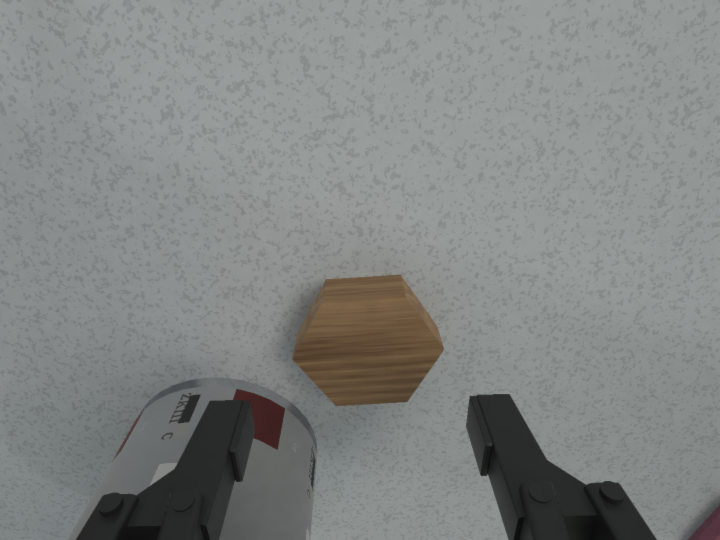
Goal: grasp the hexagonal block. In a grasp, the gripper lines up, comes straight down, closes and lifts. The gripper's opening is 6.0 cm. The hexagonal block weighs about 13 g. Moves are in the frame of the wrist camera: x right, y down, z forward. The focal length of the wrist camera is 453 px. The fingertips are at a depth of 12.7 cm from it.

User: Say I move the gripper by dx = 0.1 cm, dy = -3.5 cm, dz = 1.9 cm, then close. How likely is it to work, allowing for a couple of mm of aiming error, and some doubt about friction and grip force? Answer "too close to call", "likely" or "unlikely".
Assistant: too close to call

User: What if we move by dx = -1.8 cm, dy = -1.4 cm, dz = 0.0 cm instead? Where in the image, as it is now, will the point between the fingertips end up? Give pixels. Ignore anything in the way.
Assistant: [297, 362]

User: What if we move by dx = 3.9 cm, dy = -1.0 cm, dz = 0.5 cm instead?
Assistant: [492, 374]

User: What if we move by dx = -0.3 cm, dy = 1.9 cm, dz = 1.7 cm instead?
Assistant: [349, 455]
